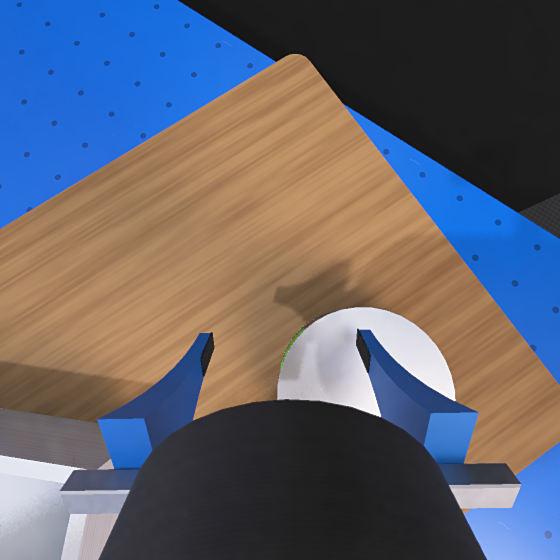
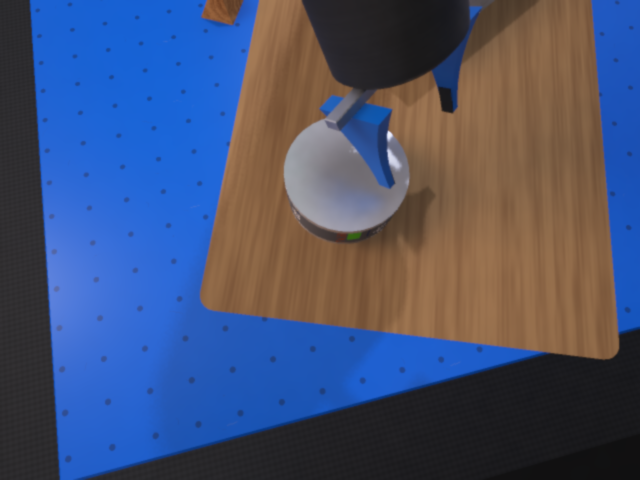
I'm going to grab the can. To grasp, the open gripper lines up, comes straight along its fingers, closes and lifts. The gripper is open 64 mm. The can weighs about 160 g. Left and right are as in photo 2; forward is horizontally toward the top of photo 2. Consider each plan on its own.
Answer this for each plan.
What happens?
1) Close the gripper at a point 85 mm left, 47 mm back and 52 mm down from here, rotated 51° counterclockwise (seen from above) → A finger hits the table on the way in.
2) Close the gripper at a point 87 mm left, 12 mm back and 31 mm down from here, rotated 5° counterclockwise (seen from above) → A finger hits the can on the way in.
